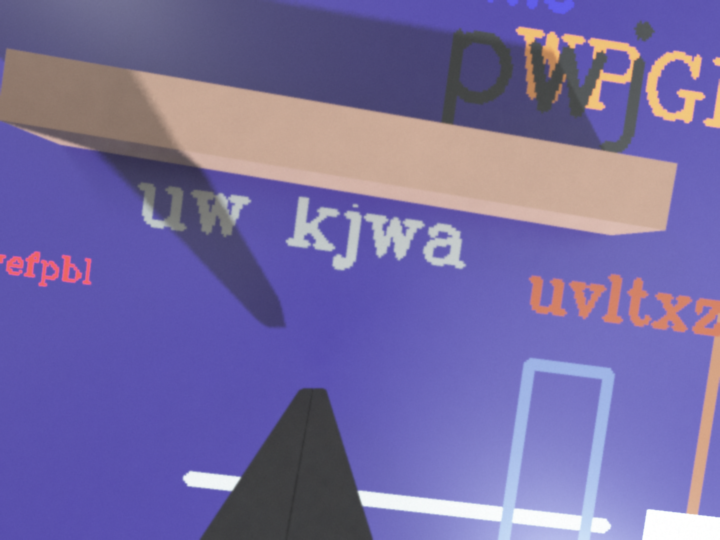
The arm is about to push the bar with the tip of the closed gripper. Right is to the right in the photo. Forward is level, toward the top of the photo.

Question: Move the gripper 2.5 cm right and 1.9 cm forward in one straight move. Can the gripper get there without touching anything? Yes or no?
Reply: Yes
